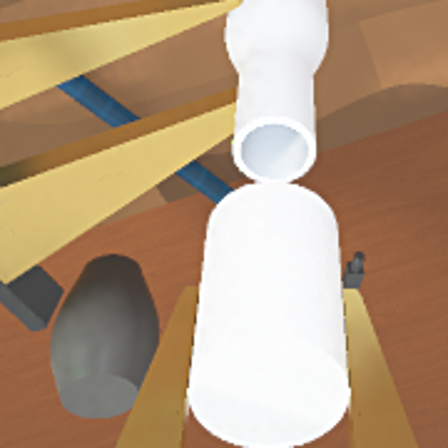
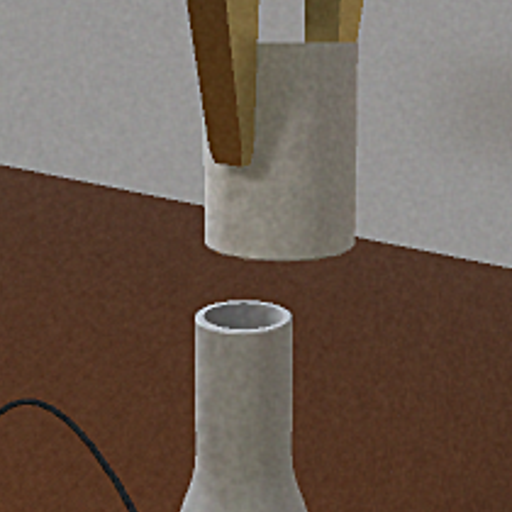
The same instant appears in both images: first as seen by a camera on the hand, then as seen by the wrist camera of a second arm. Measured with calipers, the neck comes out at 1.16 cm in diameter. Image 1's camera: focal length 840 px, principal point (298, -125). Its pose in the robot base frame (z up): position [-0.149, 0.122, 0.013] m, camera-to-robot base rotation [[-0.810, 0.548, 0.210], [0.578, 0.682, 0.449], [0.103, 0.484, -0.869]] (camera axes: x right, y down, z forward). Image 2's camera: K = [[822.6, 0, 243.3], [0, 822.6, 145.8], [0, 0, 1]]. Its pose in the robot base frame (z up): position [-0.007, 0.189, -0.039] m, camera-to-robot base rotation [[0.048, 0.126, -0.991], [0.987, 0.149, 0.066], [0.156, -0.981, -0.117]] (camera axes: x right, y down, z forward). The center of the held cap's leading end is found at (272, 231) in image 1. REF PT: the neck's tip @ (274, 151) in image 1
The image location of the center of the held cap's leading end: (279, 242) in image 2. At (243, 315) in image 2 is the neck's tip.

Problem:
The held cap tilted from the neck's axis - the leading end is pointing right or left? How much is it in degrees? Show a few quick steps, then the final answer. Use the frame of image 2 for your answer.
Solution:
Leading end at (279, 242)
20 mm back along its center line: (280, 65)
If it were straight, that would be at (280, 65)
The difference has a component of 0.4 px left
At about 9.07 px/mm, that's 0.4 / 9.07 = 0.0 mm
Its tail end leans asin(0.0 / 20) = 0° that way
Answer: 0°
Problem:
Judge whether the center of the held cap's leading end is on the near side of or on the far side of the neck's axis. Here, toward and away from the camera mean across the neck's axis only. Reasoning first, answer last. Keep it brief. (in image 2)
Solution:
Image 2: leading end at (279, 242), neck at (243, 315)
Image 1: leading end at (272, 231), neck at (274, 151)
Let g be the gap along the axis, d the offset away from image 2's camera, and s the offset to the right in image 2
s ≈ 4.1 mm
In image 2 it looks 8.1 mm out along the axis: 0.95 g + 0.32 d - 0.01 s = 8.1
In image 1 it looks 0.0 mm across the axis (right is positive): 0.83 d + 0.55 s = 0.0
Solving: g = 9.5 mm, d = -2.7 mm
Answer: Near side
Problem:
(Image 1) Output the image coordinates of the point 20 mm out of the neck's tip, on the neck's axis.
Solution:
(271, 268)
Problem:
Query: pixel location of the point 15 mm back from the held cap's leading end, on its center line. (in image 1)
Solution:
(270, 332)
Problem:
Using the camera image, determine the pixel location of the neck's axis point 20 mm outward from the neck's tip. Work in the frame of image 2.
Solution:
(243, 147)
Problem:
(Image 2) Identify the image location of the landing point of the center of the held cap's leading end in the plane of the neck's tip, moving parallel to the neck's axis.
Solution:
(279, 323)
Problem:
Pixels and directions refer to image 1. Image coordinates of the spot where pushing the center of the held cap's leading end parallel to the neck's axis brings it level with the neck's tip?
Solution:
(273, 180)
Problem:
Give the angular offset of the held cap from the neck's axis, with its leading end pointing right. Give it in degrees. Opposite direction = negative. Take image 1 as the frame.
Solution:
0
